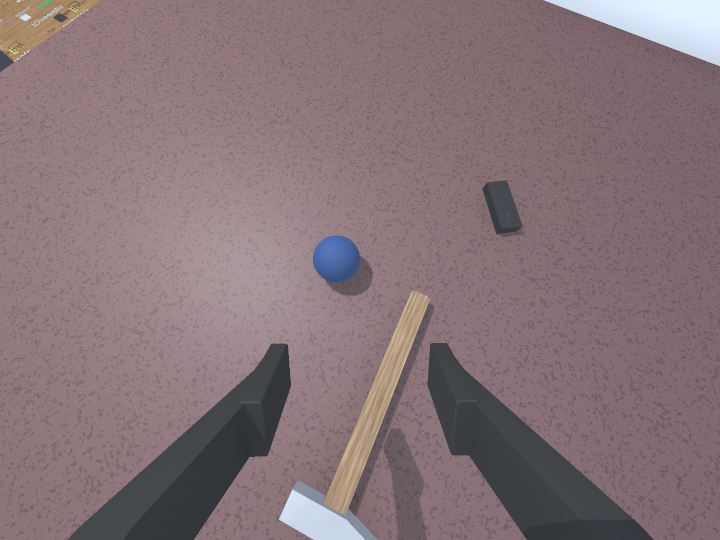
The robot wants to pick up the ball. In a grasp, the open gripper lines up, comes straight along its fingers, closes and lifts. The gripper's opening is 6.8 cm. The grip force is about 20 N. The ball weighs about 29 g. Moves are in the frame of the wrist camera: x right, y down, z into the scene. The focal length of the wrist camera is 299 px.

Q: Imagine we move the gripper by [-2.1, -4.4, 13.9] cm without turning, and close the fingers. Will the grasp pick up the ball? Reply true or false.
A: true
